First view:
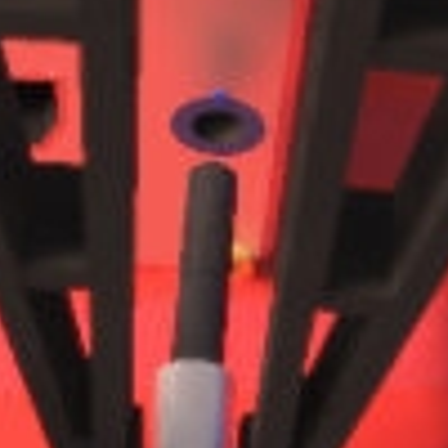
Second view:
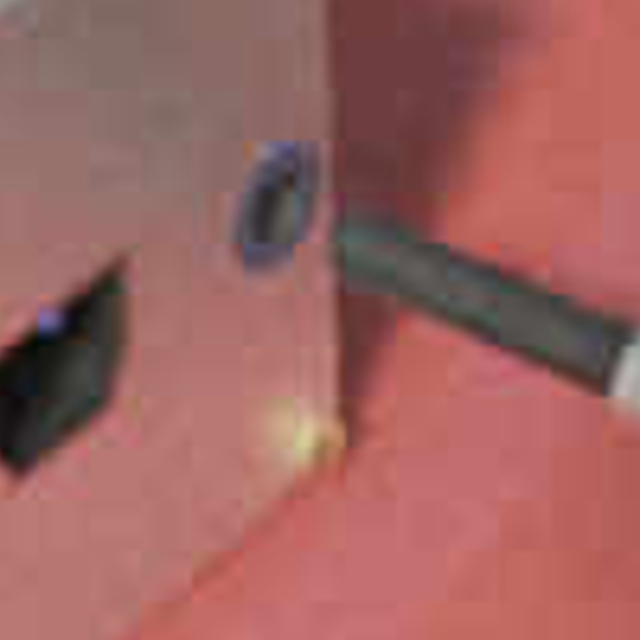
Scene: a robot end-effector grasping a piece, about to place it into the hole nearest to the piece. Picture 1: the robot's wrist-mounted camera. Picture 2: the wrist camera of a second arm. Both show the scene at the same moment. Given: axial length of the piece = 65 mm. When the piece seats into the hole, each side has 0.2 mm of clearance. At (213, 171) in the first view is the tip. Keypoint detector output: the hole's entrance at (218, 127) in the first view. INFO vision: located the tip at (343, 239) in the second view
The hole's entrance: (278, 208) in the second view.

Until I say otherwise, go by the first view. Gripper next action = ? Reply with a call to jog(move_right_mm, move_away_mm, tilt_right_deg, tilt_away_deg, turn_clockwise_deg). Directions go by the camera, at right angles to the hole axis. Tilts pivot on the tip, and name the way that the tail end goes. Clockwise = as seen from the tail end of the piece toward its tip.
jog(0.1, 0.0, 0, 0, 0)
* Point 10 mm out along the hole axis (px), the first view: (212, 190)
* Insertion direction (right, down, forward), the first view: [0.08, -0.92, 0.39]
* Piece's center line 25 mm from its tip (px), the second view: (590, 349)
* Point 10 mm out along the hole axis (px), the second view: (371, 250)
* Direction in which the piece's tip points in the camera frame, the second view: [-0.81, -0.32, 0.48]
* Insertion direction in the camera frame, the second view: [-0.81, -0.32, 0.48]
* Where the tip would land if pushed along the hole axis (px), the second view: (277, 209)
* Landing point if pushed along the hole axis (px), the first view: (217, 127)
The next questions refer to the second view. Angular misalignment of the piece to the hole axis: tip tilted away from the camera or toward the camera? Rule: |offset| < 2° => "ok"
ok
